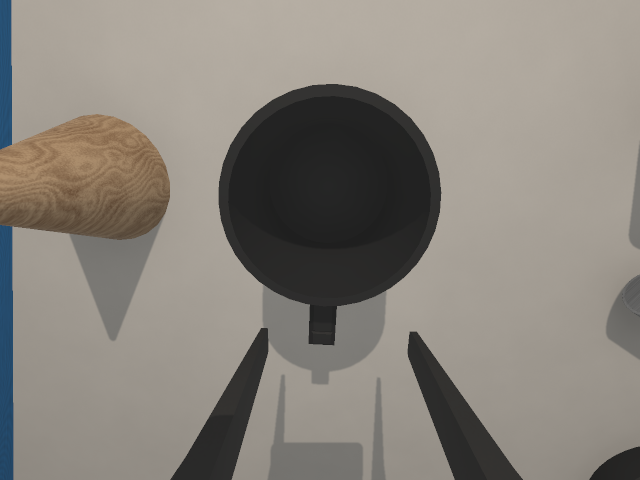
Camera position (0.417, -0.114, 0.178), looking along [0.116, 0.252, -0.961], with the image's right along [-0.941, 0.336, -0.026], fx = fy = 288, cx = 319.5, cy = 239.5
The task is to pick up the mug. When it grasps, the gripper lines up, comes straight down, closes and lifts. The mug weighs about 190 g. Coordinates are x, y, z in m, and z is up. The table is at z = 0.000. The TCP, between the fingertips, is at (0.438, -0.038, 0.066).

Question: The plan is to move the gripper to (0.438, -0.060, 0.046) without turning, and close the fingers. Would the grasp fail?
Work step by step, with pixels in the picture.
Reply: Open fingertips: (260, 277) and (387, 279)
Their height above the table: 0.046 m
Way in: clear.
The fingers overlap it by 0.032 m from their tips.
Width at the pads: 0.012 m
Once gripped, the pads press on it head-on.
Weight: about 190 g
Center of mass: (327, 203), 0.032 m horizontally from the middle of where it's gripped
The pads can hold that.
Answer: No.

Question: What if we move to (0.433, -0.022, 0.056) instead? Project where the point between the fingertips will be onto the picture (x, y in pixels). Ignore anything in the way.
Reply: (358, 351)

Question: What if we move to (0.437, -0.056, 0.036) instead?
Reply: (328, 277)
